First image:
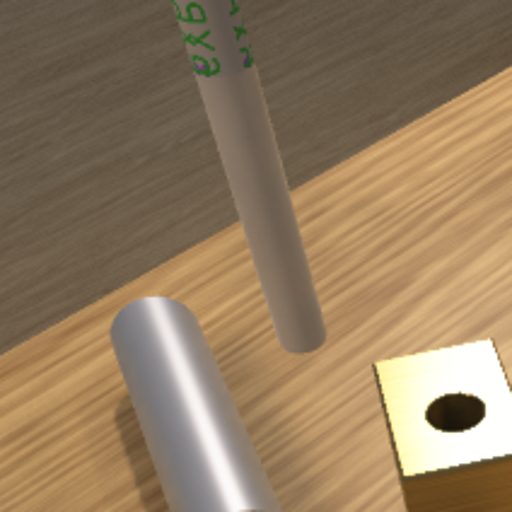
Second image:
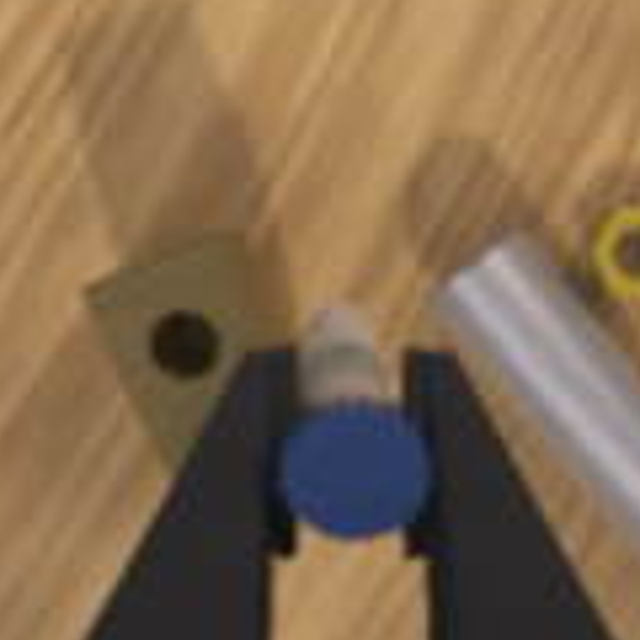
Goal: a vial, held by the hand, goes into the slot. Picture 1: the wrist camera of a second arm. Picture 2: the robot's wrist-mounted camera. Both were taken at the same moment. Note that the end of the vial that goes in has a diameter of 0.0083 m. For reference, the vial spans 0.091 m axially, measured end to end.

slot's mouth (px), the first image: (455, 412)
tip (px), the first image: (304, 340)
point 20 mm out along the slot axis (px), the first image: (440, 319)
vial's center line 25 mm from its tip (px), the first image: (263, 201)
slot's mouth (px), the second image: (183, 345)
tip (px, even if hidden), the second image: (338, 329)
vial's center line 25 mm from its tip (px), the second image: (341, 353)
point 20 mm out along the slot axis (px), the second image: (165, 357)
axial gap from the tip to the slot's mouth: 16.8 mm
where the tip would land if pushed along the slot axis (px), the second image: (339, 321)
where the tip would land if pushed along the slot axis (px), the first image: (326, 416)
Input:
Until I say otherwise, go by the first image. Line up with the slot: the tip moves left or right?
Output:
right
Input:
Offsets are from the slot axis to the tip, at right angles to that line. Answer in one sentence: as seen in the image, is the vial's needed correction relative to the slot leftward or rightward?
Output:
Its needed correction is rightward.
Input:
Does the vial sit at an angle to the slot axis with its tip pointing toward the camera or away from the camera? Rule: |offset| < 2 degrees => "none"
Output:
toward
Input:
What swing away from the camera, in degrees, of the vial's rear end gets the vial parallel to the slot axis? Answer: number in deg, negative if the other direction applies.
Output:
-3
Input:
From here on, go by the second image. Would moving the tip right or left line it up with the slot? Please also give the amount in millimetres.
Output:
23.3 mm left
